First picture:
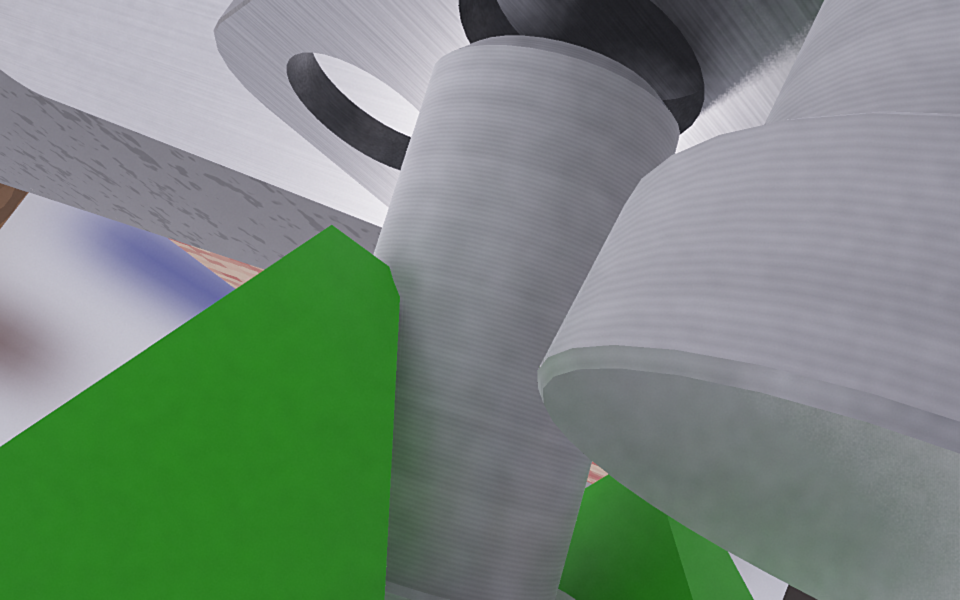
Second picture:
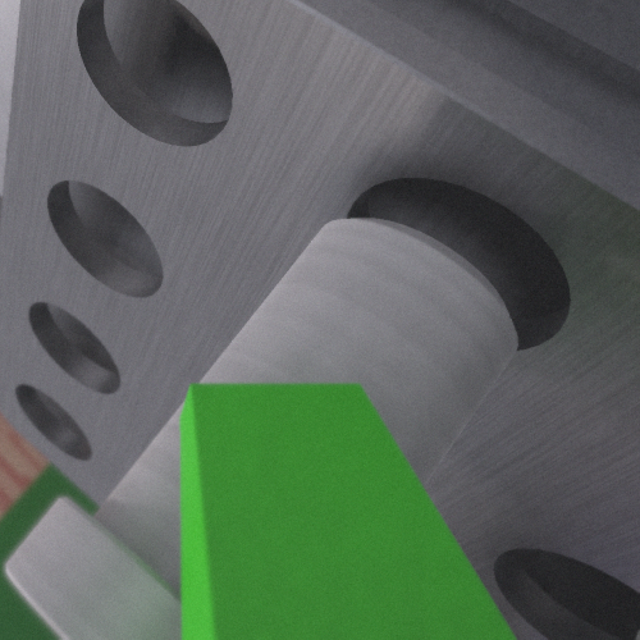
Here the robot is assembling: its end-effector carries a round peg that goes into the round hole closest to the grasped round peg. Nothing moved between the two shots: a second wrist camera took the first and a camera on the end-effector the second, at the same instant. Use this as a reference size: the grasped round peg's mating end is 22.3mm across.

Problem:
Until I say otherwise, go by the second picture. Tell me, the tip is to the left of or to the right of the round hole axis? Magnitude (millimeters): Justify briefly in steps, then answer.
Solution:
Tip at (421, 277), round hole at (448, 267)
Gap along the axis ≈ 2.5 mm
Pushed straight in, it lands at (431, 263)
Its miss has a component of 16.0 px to the left
Scale that way ≈ 10.2 px/mm
Offset = 16.0 / 10.2 = 1.6 mm
Final answer: 1.6 mm left
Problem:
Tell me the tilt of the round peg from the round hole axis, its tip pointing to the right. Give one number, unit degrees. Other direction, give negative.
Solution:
1
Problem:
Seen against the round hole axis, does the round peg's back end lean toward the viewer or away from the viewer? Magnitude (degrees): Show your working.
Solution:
If it were straight, the round peg would be seen about 50° from end-on
It's seen about 65° from end-on
Its back end leans 65 - 50 = 15° away from the viewer, so its tip points toward the viewer
Final answer: 15° away
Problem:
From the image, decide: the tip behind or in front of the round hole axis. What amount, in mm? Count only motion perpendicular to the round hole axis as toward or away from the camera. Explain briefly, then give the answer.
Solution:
The second picture: tip at (421, 277), round hole at (448, 267)
The first picture: tip at (559, 90), round hole at (576, 58)
Let g be the gap along the axis, d the offset away from the second picture's camera, and s the offset to the right in the second picture
s ≈ -1.6 mm
In the second picture it looks 2.4 mm out along the axis: 0.75 g + 0.66 d + 0.01 s = 2.4
In the first picture it looks 0.2 mm across the axis (right is positive): 0.91 d + 0.42 s = 0.2
Solving: g = 2.4 mm, d = 1.0 mm
Final answer: 1.0 mm behind
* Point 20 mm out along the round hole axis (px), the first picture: (466, 246)
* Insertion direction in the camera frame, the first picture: [0.47, -0.84, 0.28]
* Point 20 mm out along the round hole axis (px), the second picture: (356, 397)
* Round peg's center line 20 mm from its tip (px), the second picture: (313, 423)
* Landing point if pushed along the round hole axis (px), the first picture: (571, 69)
